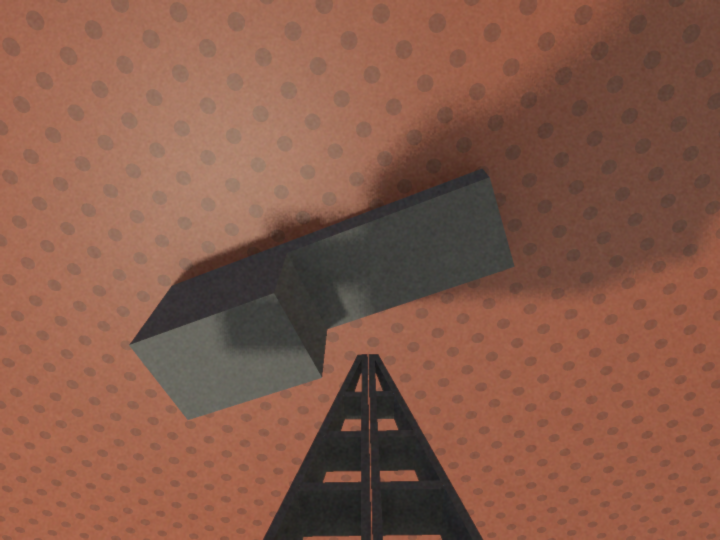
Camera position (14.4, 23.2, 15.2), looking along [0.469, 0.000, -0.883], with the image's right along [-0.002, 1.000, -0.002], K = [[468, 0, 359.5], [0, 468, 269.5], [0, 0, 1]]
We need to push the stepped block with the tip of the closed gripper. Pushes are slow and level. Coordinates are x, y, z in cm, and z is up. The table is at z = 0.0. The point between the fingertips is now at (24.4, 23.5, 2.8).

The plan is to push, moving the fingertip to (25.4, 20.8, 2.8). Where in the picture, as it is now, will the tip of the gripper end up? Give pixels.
(289, 382)

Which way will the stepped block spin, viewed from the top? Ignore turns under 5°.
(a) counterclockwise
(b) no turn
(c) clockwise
b

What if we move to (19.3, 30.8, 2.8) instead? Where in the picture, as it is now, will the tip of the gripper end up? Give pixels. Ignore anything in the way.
(628, 215)

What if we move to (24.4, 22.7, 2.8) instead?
(345, 359)
